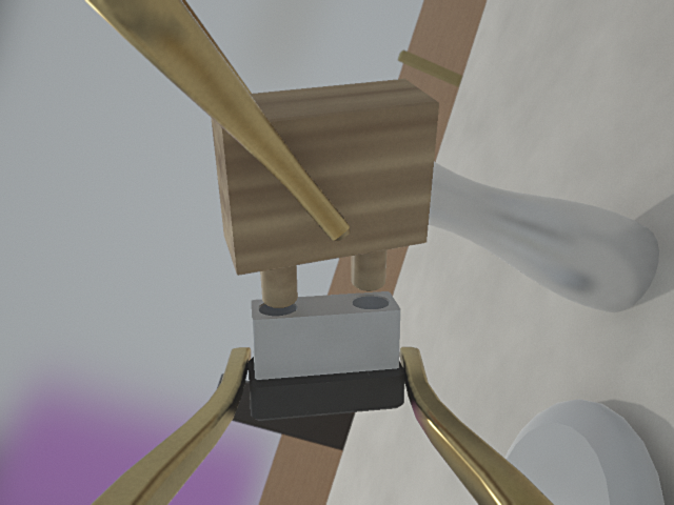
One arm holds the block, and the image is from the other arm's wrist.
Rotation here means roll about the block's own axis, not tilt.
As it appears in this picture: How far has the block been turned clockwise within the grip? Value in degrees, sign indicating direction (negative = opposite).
0
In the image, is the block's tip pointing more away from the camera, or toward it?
Away
